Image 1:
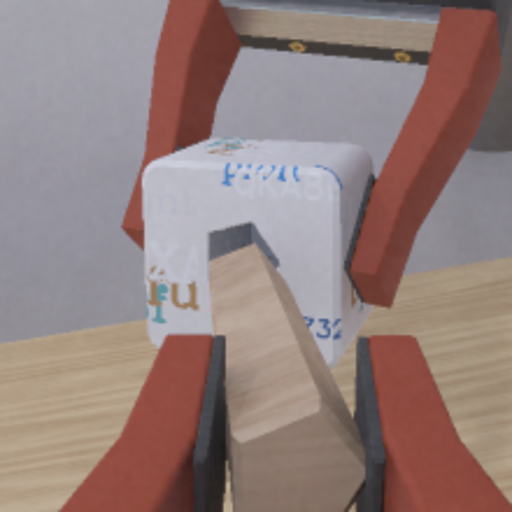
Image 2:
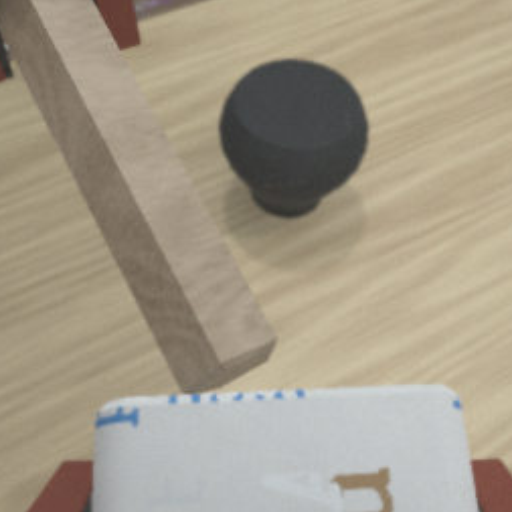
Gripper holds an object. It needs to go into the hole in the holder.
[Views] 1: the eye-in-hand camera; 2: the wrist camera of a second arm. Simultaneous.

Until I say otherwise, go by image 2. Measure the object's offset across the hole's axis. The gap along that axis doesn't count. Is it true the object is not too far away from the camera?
No

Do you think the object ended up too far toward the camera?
No

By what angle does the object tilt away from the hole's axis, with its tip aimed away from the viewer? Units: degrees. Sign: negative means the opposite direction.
7

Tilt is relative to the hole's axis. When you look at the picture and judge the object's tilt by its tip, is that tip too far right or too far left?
The tip is too far right.

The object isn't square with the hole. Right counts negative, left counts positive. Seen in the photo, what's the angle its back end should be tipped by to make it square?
-25°

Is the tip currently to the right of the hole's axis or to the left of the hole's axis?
left

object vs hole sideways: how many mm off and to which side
4.6 mm, left
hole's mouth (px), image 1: (239, 260)
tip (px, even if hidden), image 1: (243, 282)
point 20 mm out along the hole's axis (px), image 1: (204, 288)
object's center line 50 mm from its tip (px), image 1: (264, 355)
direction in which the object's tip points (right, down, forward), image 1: [-0.14, -0.05, 0.99]
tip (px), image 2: (236, 372)
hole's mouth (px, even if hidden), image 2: (268, 425)
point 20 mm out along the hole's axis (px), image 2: (261, 305)
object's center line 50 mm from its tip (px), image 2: (106, 125)
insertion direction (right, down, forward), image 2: [0.07, 0.92, -0.40]
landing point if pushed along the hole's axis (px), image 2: (238, 429)
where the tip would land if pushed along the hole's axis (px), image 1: (258, 269)

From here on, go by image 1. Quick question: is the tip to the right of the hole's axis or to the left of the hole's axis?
right

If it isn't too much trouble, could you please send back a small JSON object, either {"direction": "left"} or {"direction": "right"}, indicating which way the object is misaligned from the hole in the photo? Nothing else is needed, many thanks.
{"direction": "right"}

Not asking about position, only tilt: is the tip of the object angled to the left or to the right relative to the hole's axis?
left

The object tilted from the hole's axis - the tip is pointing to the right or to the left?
left
